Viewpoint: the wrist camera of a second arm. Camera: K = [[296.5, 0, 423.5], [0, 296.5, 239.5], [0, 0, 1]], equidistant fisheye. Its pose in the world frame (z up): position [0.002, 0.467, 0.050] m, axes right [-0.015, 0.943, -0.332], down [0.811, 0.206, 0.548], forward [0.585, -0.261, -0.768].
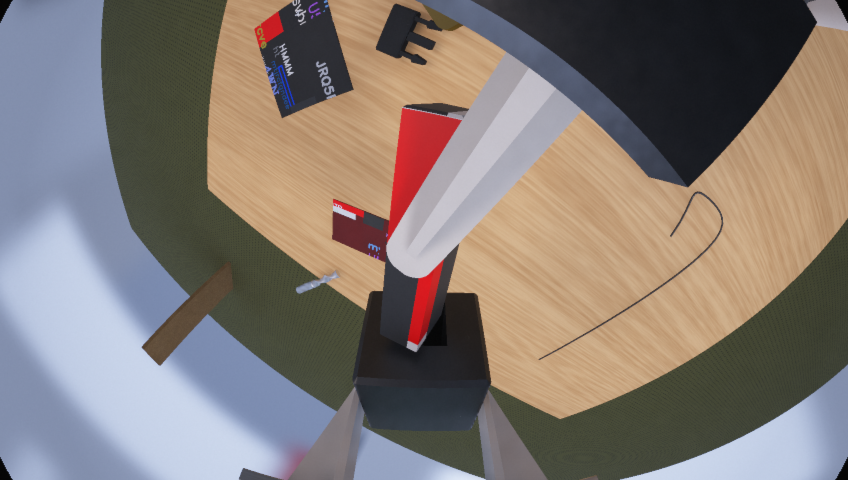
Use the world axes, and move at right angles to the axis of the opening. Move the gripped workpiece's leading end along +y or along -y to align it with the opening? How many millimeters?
3.1 mm +y
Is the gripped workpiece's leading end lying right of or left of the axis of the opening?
Left
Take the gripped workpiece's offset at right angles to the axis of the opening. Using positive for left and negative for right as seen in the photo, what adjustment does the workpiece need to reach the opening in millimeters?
-5.2 mm
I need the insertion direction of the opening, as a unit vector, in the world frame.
[1.00, 0.01, 0.03]
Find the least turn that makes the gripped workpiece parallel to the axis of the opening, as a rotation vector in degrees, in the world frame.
[0, 5, 6]
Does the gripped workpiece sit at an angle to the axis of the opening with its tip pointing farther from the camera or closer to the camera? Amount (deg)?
2° closer
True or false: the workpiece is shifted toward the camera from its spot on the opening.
True
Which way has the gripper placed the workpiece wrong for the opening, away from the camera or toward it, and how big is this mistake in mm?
Toward the camera, 5.0 mm.
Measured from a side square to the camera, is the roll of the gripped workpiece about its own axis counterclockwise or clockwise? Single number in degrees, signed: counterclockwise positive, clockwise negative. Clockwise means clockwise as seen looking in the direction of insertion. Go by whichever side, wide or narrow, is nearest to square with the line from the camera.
-20
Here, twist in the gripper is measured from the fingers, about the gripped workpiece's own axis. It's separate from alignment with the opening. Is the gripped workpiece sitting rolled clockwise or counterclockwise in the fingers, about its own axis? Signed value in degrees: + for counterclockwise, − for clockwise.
-2
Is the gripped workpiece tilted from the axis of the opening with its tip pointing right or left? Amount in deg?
7° left
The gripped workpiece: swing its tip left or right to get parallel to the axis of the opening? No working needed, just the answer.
Right
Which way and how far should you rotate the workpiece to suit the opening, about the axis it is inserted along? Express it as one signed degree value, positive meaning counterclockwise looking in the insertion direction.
+25°
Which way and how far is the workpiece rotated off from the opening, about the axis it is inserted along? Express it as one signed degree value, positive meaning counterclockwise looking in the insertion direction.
-25°
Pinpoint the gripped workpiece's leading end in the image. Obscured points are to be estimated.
(411, 325)
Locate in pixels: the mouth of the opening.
(424, 321)
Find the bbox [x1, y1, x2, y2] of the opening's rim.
[401, 299, 447, 345]
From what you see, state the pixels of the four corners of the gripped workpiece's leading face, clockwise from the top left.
(408, 303), (438, 316), (415, 351), (382, 334)
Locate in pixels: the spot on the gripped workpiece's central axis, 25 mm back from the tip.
(420, 276)
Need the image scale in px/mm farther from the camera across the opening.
1.8
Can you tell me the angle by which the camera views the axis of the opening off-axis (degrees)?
40
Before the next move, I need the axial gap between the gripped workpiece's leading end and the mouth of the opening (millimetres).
3.4
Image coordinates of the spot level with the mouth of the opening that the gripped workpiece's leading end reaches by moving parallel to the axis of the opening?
(411, 330)
